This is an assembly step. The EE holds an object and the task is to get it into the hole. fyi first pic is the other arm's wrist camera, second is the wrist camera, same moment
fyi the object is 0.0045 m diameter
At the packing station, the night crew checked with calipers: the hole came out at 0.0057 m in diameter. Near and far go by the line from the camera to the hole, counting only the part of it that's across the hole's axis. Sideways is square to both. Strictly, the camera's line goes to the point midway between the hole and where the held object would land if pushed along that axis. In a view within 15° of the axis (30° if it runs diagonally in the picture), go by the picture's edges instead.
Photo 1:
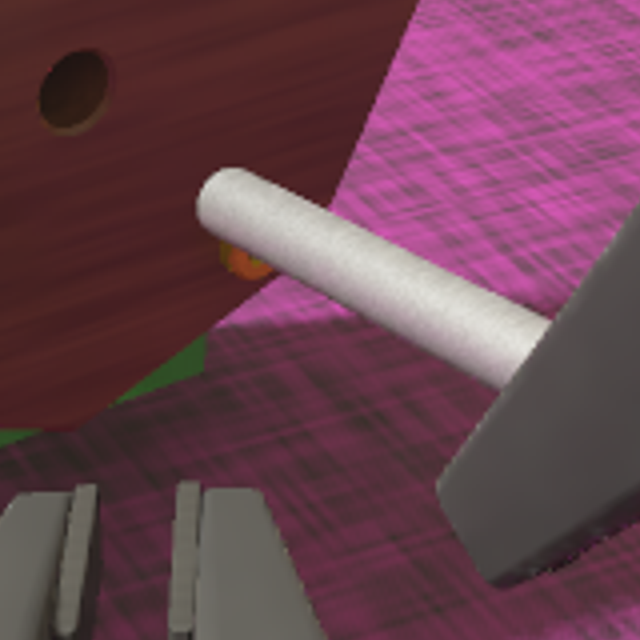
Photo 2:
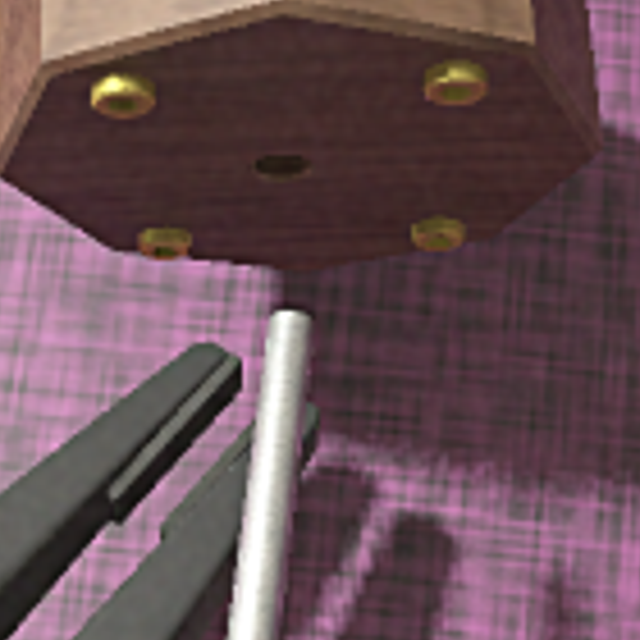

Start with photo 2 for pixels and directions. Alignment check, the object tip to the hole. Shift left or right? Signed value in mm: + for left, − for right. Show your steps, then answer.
Tip at (291, 324), hole at (282, 168)
Gap along the axis ≈ 16.7 mm
Pushed straight in, it lands at (287, 169)
Its miss has a component of 4.9 px right
Scale that way ≈ 9.98 px/mm
Offset = 4.9 / 9.98 = 0.5 mm
Answer: 0.5
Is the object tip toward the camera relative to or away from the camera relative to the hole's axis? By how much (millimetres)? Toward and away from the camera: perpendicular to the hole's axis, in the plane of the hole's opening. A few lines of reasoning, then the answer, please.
Photo 2: tip at (291, 324), hole at (282, 168)
Photo 1: tip at (229, 202), hole at (77, 92)
Let g be the gap along the axis, d the offset away from photo 2's camera, and s the offset to the right in photo 2
s ≈ 0.5 mm
In photo 2 it looks 15.2 mm out along the axis: 0.91 g + 0.42 d = 15.2
In photo 1 it looks -0.2 mm across the axis (down is positive): 0.75 d - 0.67 s = -0.2
Solving: g = 16.6 mm, d = 0.2 mm
Answer: Away, 0.2 mm
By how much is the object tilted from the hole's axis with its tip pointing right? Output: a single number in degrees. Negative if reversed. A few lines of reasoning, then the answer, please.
Tip at (291, 324)
30 mm back along its center line: (257, 606)
If it were straight, that would be at (299, 629)
The difference has a component of 40.7 px left
At about 10.96 px/mm, that's 40.7 / 10.96 = 3.7 mm
Its tail end leans asin(3.7 / 30) = 7° that way, so its tip points right
Answer: 7
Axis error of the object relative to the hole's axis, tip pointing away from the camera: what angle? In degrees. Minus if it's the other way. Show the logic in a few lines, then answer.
If it were straight, the object would be seen about 70° from end-on
It's seen about 57° from end-on
Its tail end leans 70 - 57 = 13° toward the camera, so its tip points away from the camera
Answer: 13
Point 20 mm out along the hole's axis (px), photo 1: (255, 224)
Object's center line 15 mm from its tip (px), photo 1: (358, 270)
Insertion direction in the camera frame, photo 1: [-0.55, -0.50, 0.67]
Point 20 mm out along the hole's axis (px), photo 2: (287, 356)
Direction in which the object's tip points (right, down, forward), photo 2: [0.13, -0.91, 0.39]
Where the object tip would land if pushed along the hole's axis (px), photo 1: (83, 94)
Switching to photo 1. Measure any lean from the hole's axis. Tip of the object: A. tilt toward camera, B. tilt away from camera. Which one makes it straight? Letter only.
A
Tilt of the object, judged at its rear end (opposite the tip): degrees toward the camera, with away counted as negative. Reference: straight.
14°
